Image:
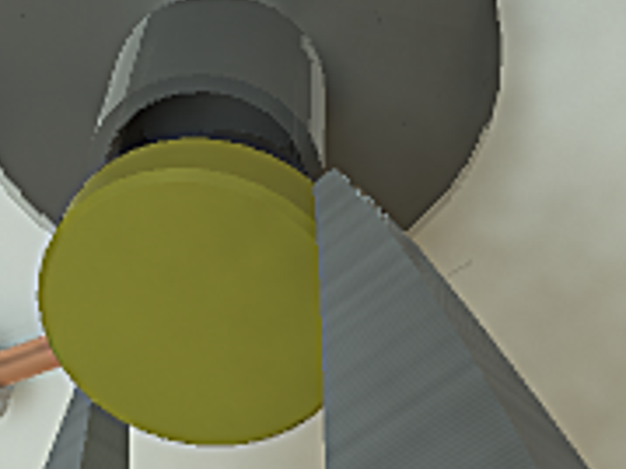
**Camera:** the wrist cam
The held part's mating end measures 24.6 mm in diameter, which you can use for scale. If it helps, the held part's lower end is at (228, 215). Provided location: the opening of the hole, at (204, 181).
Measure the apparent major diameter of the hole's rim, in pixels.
200
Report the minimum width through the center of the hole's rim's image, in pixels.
169
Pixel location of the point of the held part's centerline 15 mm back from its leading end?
(208, 278)
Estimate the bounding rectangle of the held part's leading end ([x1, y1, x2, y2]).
[138, 130, 320, 294]
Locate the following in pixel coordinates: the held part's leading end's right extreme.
(320, 233)
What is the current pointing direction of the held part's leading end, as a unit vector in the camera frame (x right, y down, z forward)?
[0.17, -0.53, 0.83]
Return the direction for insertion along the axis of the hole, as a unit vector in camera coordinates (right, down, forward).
[0.09, -0.62, 0.78]
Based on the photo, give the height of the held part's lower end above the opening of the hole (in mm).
8.7
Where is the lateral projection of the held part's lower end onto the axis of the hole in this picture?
(198, 219)
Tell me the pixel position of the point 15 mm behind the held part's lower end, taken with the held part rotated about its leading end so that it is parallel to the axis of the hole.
(219, 290)
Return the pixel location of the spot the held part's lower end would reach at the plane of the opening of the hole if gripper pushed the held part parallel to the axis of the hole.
(233, 177)
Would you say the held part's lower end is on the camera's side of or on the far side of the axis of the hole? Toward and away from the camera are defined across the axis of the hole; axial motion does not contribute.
camera's side
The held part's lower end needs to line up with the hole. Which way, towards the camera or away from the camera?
away
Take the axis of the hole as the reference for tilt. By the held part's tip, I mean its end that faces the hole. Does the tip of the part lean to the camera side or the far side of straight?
It leans to the far side, by 5.1°.
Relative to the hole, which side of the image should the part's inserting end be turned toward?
Left
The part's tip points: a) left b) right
b
